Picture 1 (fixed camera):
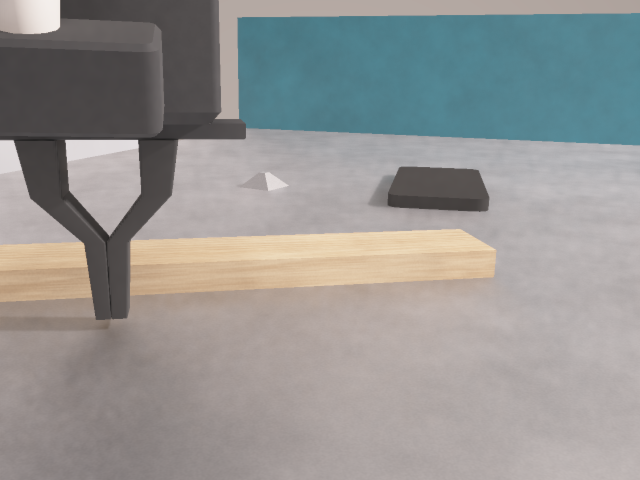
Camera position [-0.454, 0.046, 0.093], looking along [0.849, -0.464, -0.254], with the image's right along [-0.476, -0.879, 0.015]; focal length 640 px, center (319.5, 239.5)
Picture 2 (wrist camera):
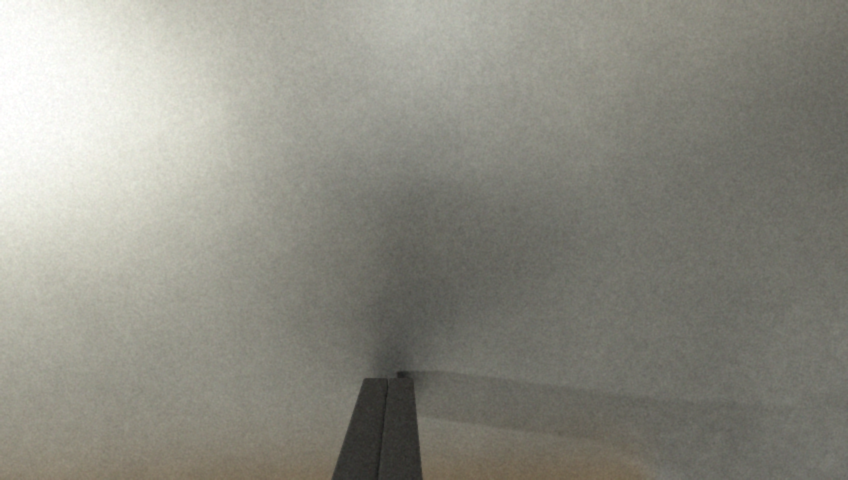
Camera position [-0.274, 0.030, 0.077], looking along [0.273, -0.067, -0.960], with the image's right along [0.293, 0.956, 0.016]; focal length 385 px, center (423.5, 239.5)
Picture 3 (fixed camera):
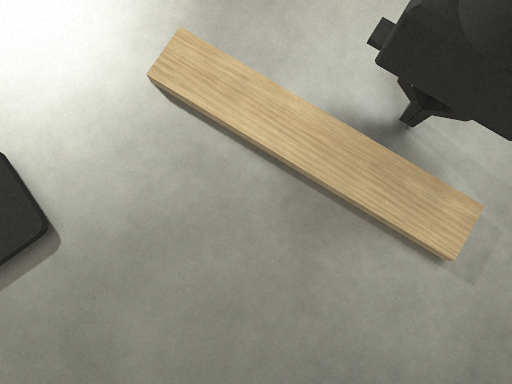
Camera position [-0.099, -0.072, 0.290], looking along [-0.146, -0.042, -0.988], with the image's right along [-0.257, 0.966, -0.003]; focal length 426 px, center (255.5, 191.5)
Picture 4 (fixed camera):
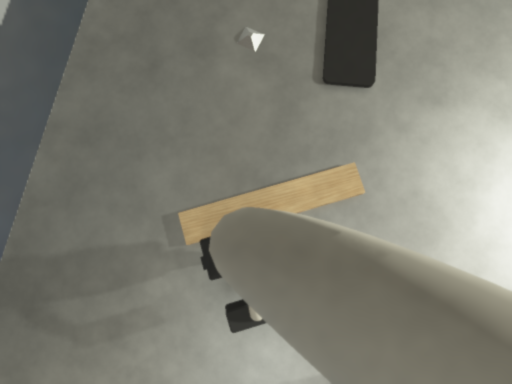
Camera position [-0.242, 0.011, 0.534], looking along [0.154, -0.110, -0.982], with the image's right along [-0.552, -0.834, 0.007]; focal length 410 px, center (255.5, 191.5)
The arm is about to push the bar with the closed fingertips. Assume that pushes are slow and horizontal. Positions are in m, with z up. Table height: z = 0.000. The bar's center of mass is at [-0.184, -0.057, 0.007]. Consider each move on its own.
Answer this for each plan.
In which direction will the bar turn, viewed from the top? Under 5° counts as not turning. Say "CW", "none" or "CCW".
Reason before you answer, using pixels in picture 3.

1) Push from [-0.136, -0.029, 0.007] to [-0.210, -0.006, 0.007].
Center of mass: [309, 141]
Path: [334, 218] to [391, 123]
Looking along the push, its line passes 0.041 m right of the center of mass.
Pushing on the right turns it counterclockwise.
Answer: CCW

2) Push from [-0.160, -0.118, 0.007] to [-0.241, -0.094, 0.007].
Center of mass: [309, 141]
Path: [215, 151] to [278, 51]
Looking along the push, its line passes 0.051 m left of the center of mass.
Pushing on the left turns it clockwise.
Answer: CW

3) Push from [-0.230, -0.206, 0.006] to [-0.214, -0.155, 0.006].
Center of mass: [309, 141]
Path: [123, 29] to [185, 66]
The line of the push goes through the center of mass.
That leaves almost no lever to turn it.
Answer: none

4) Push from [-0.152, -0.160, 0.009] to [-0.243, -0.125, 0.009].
Center of mass: [309, 141]
Path: [152, 147] to [237, 37]
Looking along the push, its line passes 0.084 m left of the center of mass.
Pushing on the left turns it clockwise.
Answer: CW

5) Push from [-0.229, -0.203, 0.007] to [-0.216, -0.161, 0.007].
Center of mass: [309, 141]
Path: [127, 31] to [178, 62]
The line of the push goes through the center of mass.
That leaves almost no lever to turn it.
Answer: none
